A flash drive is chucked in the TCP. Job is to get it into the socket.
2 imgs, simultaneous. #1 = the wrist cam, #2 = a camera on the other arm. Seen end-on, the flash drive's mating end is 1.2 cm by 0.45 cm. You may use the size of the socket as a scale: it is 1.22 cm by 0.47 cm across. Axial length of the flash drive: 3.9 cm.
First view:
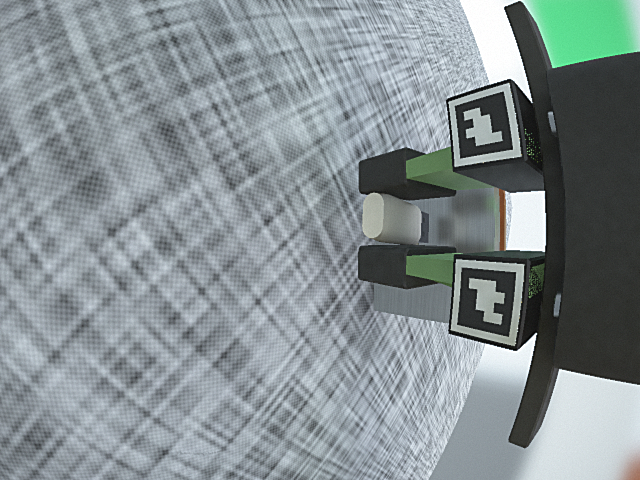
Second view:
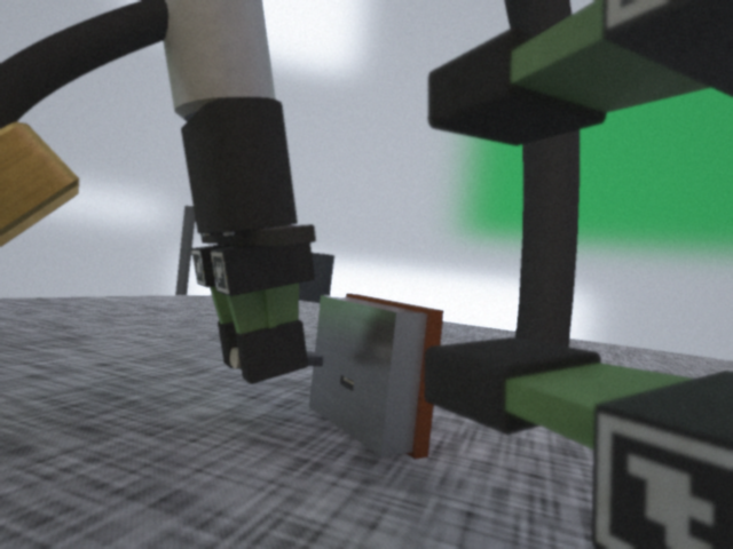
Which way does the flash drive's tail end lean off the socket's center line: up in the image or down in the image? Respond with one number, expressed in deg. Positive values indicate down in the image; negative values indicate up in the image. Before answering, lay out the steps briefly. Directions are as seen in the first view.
Tip at [424, 228]
30 mm back along its center line: [387, 219]
If it were straight, that would be at [387, 225]
The difference has a component of 6.8 px up in the image
At about 3.12 px/mm, that's 6.8 / 3.12 = 2.2 mm
Its tail end leans asin(2.2 / 30) = 4° that way, so its tip points down in the image
=> -4
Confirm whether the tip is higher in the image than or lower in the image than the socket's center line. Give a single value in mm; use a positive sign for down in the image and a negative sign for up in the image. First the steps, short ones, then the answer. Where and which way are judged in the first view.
Tip at [424, 228], socket at [414, 249]
Gap along the axis ≈ 11.0 mm
Pushed straight in, it lands at [433, 229]
Its miss has a component of 20.3 px up in the image
Scale that way ≈ 2.23 px/mm
Offset = 20.3 / 2.23 = 9.1 mm
=> -9.1
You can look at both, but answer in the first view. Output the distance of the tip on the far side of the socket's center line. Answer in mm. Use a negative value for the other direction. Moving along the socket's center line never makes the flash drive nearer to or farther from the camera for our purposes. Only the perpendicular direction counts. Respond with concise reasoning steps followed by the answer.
The first view: tip at [424, 228], socket at [414, 249]
The second view: tip at [318, 358], socket at [346, 383]
Let g be the gap along the axis, d the offset away from the first view's camera, and s the offset downward in the first view
s ≈ -9.1 mm
In the first view it looks -4.7 mm out along the axis: 0.42 g + 0.9 d + 0.07 s = -4.7
In the second view it looks 12.8 mm out along the axis: 0.86 g + 0.13 d - 0.5 s = 12.8
Solving: g = 11.1 mm, d = -9.7 mm
=> -9.7
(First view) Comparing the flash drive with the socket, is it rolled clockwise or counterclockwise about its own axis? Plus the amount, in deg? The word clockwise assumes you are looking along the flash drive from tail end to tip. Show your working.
Across its tip, its midline runs from [423, 243] to [424, 214]
Matched to the socket, that would run from [423, 243] to [424, 214]
So it's rolled about 0°
=> 0 deg
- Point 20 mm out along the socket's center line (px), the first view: [393, 251]
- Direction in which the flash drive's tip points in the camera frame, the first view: [0.68, 0.06, 0.73]
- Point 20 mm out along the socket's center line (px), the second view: [307, 384]
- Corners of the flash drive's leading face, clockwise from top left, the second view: [314, 351], [324, 356], [323, 366], [313, 360]
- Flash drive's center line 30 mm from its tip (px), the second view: [254, 358]
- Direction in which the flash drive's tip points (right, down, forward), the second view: [0.87, 0.09, 0.48]
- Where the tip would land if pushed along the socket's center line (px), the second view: [339, 358]
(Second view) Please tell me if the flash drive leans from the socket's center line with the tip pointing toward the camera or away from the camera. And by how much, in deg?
Toward, 4 deg
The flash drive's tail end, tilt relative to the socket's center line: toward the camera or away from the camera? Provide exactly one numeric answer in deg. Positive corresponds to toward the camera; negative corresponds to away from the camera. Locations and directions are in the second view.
-4
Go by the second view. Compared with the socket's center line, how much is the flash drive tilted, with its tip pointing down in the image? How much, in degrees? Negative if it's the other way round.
1
